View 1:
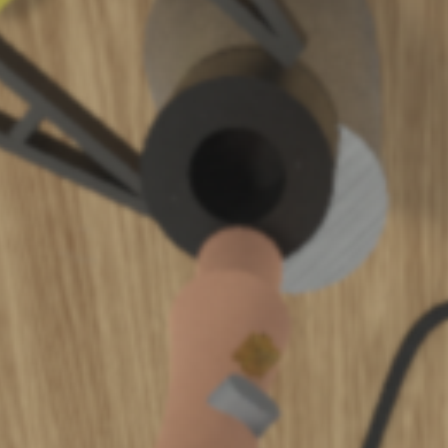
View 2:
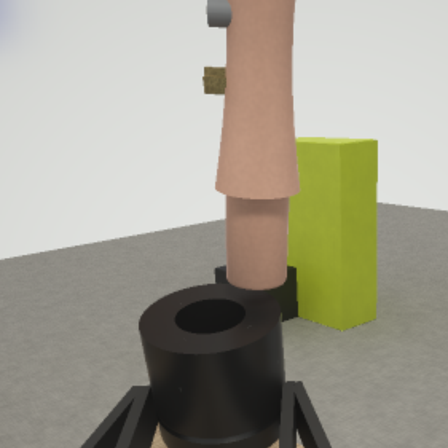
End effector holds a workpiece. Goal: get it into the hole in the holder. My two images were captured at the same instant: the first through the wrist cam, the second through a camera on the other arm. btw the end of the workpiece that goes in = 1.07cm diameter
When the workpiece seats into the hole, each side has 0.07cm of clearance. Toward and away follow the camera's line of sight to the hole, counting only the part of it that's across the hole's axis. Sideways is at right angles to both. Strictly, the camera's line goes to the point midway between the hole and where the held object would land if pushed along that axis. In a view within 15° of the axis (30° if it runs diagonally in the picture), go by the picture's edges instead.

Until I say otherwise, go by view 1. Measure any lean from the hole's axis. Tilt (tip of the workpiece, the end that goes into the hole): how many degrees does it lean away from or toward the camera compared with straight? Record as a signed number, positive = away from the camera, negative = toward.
-6.5°
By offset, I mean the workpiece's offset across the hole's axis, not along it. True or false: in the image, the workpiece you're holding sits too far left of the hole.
False
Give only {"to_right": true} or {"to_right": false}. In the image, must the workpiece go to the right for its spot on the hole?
{"to_right": false}
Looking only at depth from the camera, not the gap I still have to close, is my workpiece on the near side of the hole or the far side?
It's on the far side.
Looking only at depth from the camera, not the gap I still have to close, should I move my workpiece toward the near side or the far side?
Toward the near side.
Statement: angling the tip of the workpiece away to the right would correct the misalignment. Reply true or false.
true
